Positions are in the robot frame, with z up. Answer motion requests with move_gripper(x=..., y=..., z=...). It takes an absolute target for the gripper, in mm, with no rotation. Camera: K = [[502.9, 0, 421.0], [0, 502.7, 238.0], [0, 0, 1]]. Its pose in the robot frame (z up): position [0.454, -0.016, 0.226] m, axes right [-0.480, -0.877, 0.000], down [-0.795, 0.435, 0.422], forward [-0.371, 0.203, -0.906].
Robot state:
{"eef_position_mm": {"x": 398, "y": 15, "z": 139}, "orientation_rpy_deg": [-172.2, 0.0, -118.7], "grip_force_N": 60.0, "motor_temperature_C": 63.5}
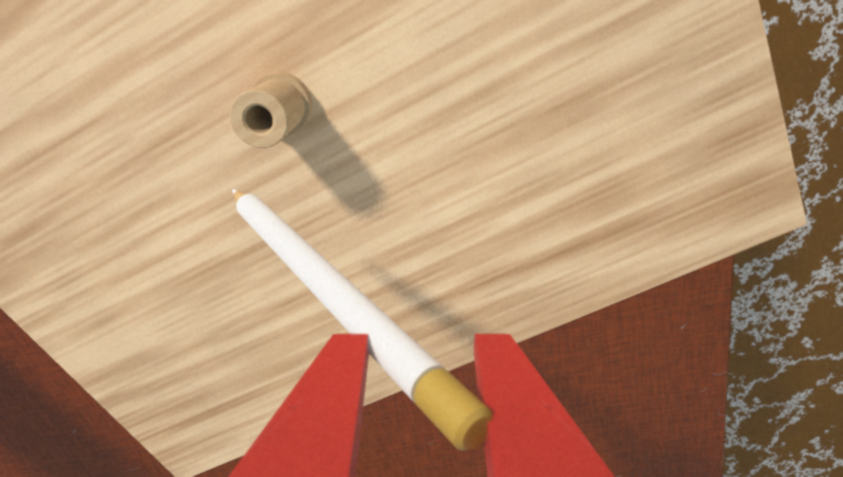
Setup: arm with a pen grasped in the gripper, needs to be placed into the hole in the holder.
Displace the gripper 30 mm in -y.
move_gripper(x=398, y=-15, z=139)

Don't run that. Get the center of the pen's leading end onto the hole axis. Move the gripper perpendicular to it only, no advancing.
move_gripper(x=415, y=-5, z=139)
